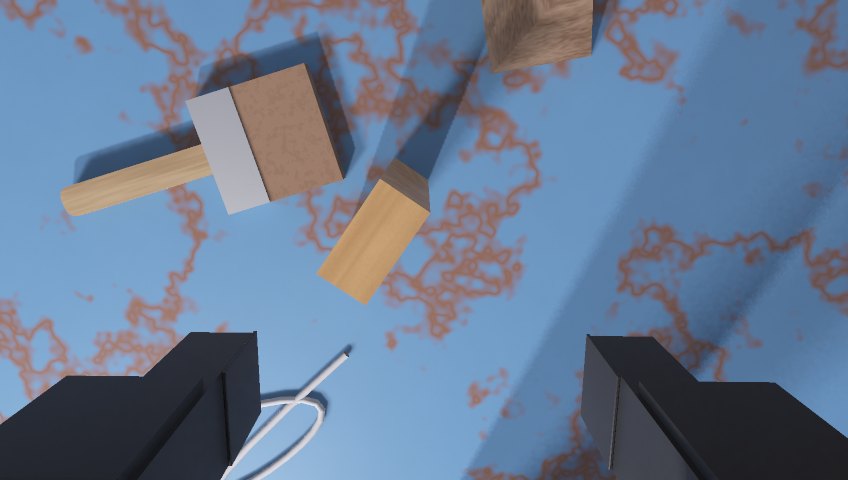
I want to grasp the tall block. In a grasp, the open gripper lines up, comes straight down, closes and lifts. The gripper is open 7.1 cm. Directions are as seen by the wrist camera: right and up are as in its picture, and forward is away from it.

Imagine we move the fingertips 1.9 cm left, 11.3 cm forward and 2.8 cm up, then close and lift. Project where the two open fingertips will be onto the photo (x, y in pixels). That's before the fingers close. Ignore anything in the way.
(291, 241) and (462, 243)

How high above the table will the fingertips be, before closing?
11.5 cm

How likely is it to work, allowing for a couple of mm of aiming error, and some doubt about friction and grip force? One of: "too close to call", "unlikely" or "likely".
too close to call
